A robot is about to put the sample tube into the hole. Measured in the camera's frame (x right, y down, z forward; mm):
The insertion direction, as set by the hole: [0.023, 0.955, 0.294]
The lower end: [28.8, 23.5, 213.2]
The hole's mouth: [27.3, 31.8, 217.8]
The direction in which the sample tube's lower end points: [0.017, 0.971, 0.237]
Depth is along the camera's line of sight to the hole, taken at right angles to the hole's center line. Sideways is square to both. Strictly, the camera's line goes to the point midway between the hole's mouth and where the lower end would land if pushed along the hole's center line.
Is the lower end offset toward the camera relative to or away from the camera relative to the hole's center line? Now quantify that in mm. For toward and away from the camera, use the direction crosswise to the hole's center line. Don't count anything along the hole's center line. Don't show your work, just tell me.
1.7 mm toward

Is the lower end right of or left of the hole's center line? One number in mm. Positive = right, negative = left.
2.0

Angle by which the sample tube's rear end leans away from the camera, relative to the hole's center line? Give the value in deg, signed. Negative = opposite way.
3
